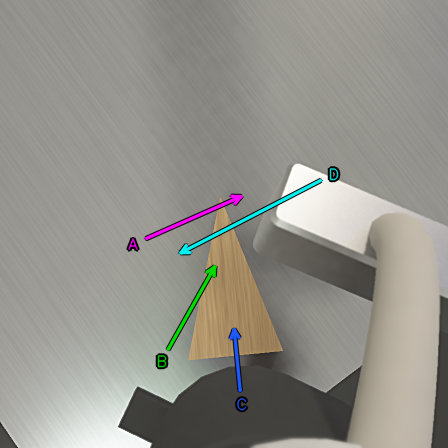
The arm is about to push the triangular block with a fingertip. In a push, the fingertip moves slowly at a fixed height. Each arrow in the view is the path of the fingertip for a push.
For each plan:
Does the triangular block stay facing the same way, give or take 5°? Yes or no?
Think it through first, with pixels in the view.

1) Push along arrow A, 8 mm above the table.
Center of mass: [230, 300]
Path: [146, 238] to [240, 196]
Looking along the push, its line passes 43 mm left of the center of mass.
Pushing on the left turns it clockwise.
Answer: No
